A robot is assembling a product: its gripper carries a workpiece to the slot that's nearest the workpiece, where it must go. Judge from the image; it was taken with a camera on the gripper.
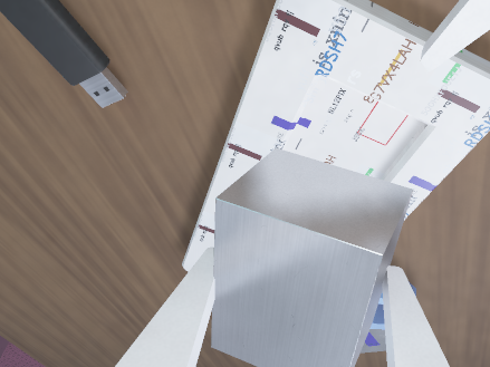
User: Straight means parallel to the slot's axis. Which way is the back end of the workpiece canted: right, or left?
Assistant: It's canted left.
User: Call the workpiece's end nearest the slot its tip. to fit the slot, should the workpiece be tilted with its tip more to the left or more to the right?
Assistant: left
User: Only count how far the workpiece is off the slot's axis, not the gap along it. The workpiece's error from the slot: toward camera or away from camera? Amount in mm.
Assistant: Toward camera, 8 mm.
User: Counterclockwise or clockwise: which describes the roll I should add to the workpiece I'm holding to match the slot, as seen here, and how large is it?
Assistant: Clockwise, 19.0°.
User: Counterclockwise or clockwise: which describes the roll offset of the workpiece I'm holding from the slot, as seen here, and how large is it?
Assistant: Counterclockwise, 19.0°.
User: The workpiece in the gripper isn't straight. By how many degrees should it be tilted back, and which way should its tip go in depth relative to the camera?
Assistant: 17.9°, tip toward the camera
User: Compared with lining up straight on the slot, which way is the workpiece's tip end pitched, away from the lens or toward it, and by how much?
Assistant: Away from the lens, 17.9°
